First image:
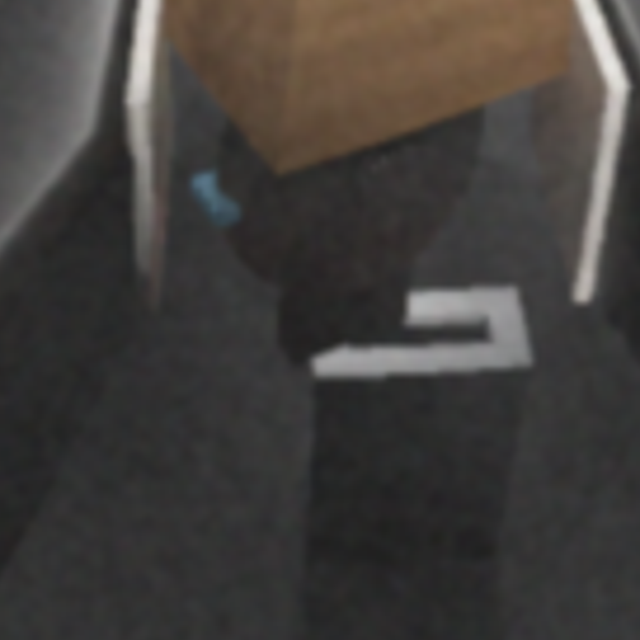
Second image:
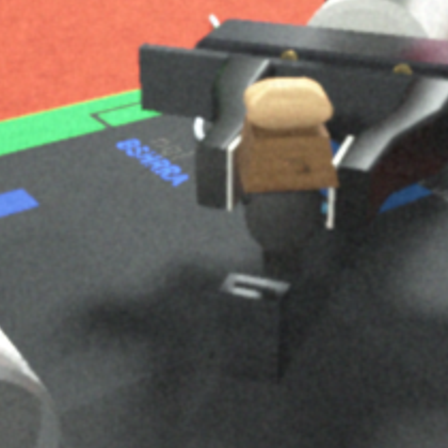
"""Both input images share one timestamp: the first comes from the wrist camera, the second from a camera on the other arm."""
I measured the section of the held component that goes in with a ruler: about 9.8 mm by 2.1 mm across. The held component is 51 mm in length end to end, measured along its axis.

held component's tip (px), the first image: (343, 337)
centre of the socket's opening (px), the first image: (419, 331)
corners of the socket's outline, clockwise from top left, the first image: (352, 322), (481, 316), (485, 338), (354, 345)
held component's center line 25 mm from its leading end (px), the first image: (356, 81)
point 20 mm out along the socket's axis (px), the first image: (436, 143)
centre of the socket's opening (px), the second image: (254, 287)
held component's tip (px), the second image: (281, 272)
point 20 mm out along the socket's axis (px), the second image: (255, 219)
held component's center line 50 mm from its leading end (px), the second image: (287, 88)
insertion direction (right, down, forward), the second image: [0.00, 0.86, 0.51]
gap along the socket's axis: 4 mm
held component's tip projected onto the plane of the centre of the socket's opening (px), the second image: (281, 284)
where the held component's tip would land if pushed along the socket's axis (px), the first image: (341, 368)
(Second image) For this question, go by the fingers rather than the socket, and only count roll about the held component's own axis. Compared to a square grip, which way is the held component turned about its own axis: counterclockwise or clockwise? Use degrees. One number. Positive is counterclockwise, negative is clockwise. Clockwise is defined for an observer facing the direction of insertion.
+26
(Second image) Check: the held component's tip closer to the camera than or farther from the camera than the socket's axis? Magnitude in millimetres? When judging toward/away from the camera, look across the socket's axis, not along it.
farther, 2 mm
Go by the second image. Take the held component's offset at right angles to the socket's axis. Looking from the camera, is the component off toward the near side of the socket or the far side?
Far side
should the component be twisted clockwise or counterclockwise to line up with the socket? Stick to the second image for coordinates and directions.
clockwise
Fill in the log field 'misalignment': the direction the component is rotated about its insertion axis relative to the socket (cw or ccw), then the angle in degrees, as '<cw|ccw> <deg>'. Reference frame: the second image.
ccw 26
